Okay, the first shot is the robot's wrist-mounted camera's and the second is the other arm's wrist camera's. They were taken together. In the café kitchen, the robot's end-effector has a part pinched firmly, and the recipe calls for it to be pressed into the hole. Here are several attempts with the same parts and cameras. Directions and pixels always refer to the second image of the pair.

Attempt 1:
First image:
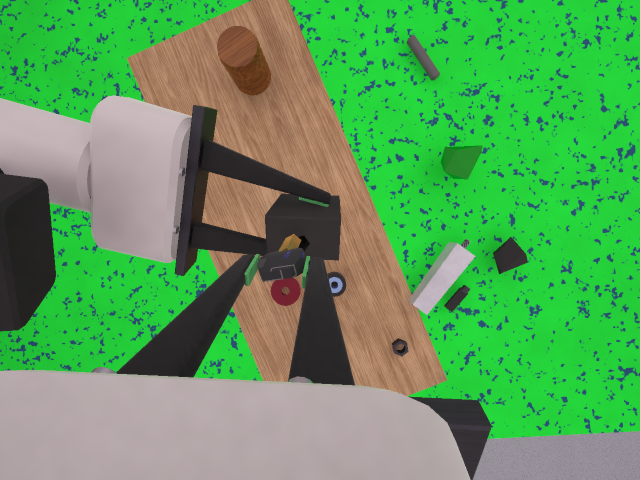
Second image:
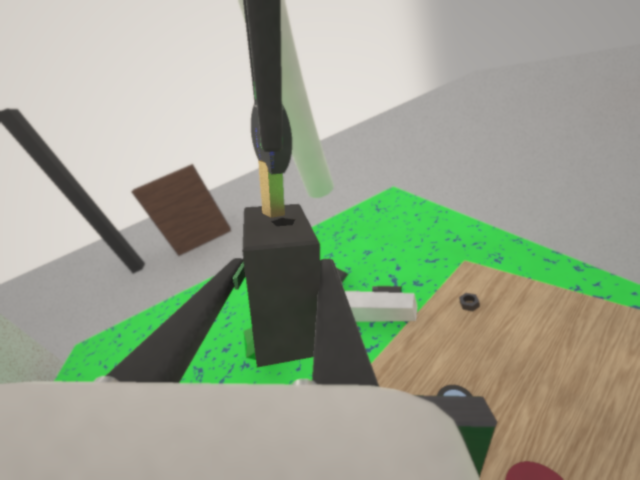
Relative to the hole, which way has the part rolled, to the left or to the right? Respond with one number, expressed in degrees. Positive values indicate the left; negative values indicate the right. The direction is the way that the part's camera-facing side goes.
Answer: -13.4
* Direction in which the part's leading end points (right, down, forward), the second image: [-0.02, 0.88, 0.47]
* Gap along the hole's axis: 5.1 mm

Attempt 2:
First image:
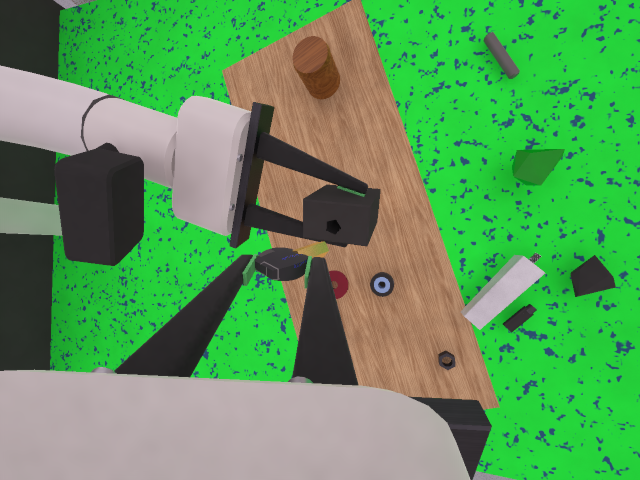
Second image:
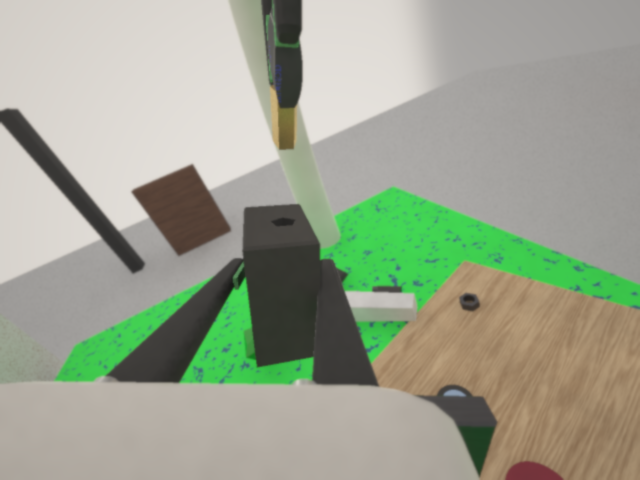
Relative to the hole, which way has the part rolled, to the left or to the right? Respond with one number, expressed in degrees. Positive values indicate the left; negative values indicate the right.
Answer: 0.0
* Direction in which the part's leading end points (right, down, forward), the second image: [-0.09, 0.63, 0.77]
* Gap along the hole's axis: 28.7 mm

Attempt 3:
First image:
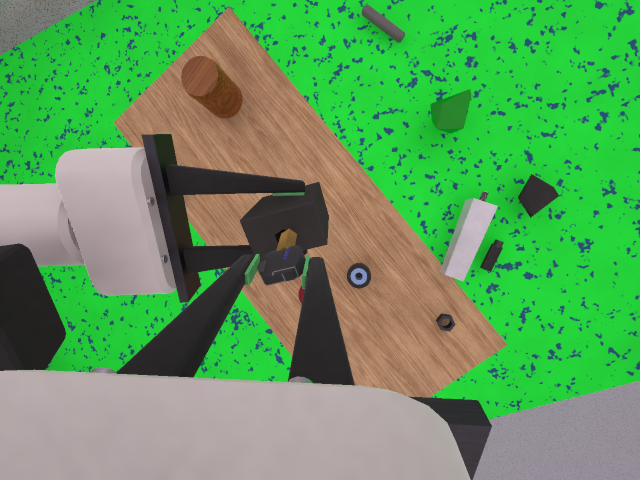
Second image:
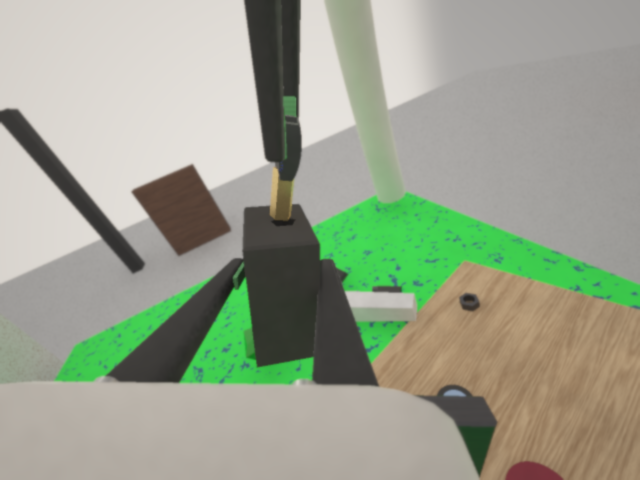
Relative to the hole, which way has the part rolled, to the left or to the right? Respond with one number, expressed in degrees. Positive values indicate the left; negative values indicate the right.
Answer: -0.4
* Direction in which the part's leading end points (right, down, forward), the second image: [-0.14, 0.90, 0.41]
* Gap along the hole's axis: 0.7 mm

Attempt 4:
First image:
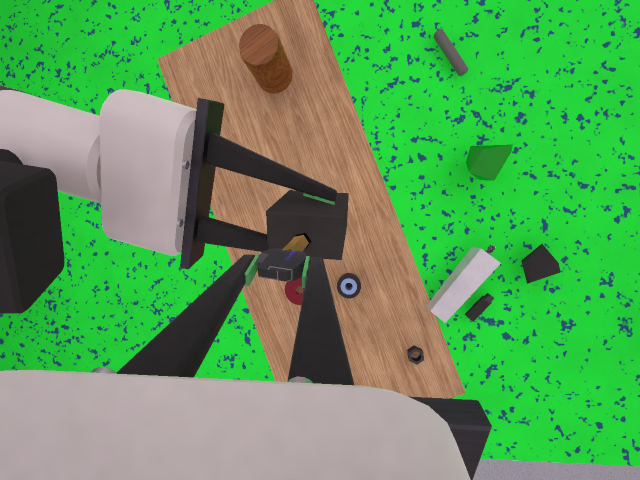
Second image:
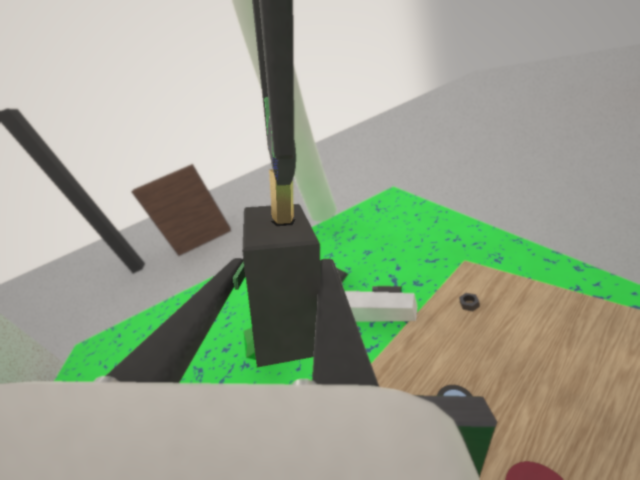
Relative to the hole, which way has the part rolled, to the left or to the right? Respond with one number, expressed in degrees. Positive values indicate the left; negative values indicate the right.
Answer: 0.0
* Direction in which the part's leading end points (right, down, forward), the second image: [-0.04, 0.85, 0.53]
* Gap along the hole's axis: 1.3 mm

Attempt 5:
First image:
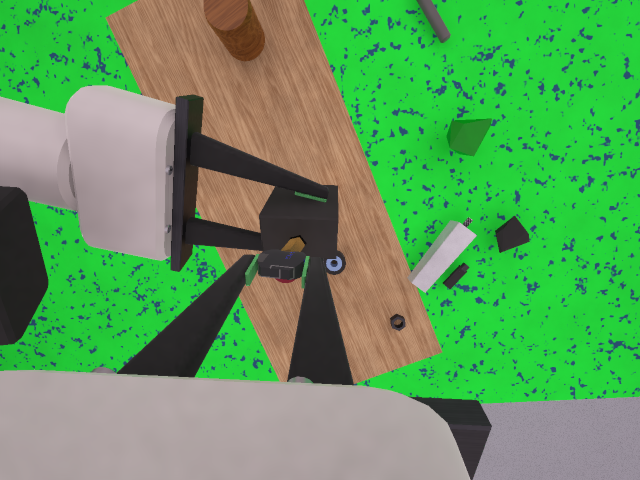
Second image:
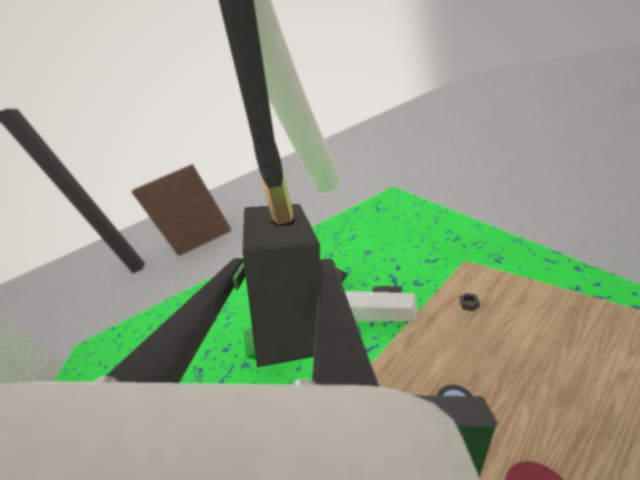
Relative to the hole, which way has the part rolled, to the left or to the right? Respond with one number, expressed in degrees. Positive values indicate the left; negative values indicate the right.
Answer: 0.0
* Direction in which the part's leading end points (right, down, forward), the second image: [0.14, 0.81, 0.57]
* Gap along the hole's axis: 1.1 mm
